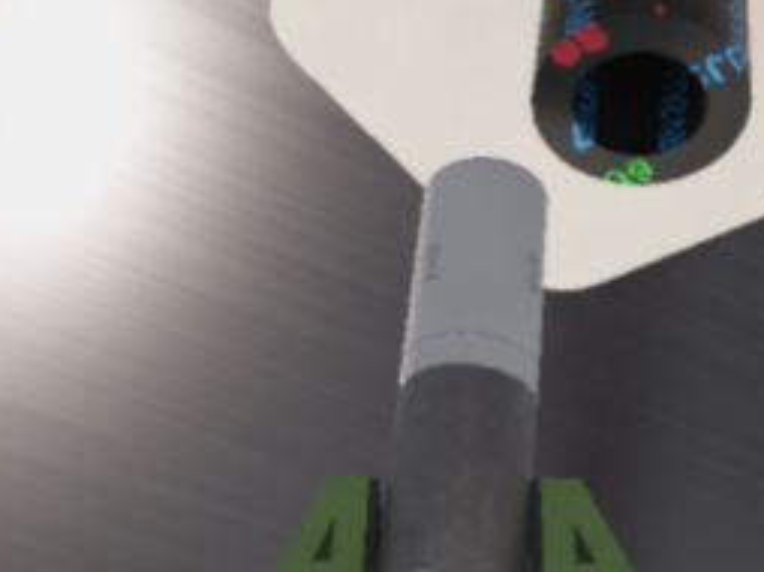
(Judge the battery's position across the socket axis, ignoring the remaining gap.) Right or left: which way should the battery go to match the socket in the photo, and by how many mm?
Right, 16.5 mm
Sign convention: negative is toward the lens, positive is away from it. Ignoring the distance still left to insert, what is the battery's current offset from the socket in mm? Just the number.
6.3
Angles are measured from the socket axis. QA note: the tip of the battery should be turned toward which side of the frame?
Right
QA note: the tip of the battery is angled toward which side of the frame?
Left
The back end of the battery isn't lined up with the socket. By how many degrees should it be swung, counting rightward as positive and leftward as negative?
-2°
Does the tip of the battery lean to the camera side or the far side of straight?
It leans to the camera side, by 5°.
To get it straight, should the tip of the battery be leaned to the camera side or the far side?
Lean it 5° to the far side.
